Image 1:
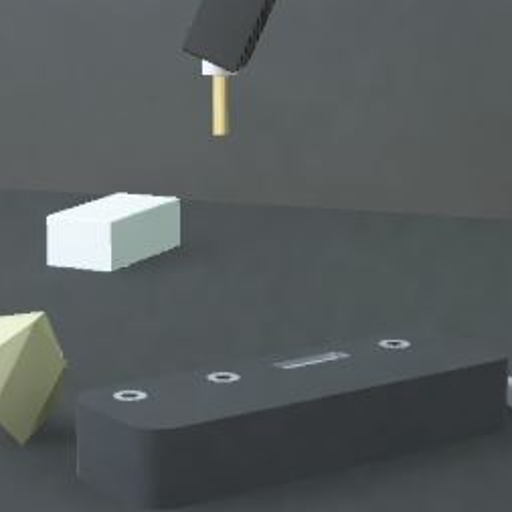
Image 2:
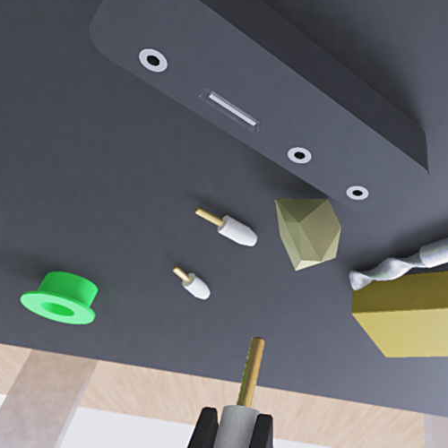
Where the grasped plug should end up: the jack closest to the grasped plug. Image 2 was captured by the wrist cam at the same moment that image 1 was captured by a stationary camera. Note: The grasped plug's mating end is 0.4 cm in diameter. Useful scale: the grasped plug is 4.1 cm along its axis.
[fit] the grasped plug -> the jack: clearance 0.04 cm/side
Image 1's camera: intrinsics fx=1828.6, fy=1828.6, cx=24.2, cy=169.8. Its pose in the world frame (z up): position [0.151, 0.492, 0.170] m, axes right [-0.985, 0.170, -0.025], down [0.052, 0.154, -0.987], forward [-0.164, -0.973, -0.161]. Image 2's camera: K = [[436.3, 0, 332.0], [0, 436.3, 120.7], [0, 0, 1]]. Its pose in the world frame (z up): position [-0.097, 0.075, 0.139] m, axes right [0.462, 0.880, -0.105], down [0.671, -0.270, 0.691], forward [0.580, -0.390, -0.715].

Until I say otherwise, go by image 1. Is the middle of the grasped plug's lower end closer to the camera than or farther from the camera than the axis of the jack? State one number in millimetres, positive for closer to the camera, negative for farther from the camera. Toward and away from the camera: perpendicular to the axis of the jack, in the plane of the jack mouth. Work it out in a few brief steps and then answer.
Image 1: tip at (220, 135), jack at (223, 377)
Image 2: tip at (258, 338), jack at (299, 155)
Let g be the gap along the axis, d the offset away from image 1's camera, and s the offset to the right in image 1
s ≈ -0.2 mm
In image 1 it looks 68.8 mm out along the axis: 0.96 g + 0.27 d = 68.8
In image 2 it looks -0.6 mm across the axis (right is positive): -0.92 d - 0.39 s = -0.6
Solving: g = 71.5 mm, d = 0.7 mm
Final answer: -0.7
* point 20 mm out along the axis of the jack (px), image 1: (222, 310)
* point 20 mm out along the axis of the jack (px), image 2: (291, 195)
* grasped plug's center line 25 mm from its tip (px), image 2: (235, 443)
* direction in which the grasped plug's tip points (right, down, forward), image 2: [0.11, -0.69, 0.72]
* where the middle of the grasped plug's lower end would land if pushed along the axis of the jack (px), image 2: (297, 155)
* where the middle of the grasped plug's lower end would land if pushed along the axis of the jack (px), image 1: (222, 376)
